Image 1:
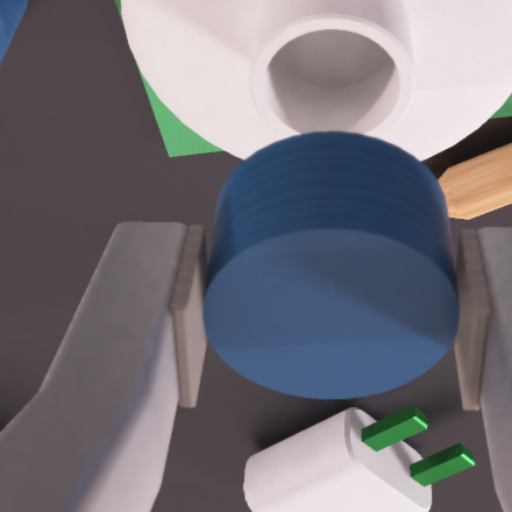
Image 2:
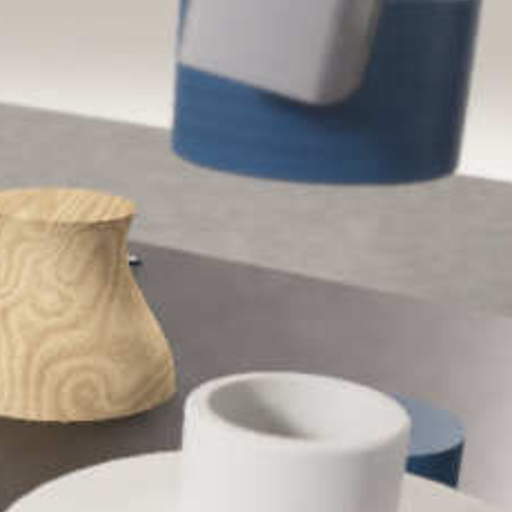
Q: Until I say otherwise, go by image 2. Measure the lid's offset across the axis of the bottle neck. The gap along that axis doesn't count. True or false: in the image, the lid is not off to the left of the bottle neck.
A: False
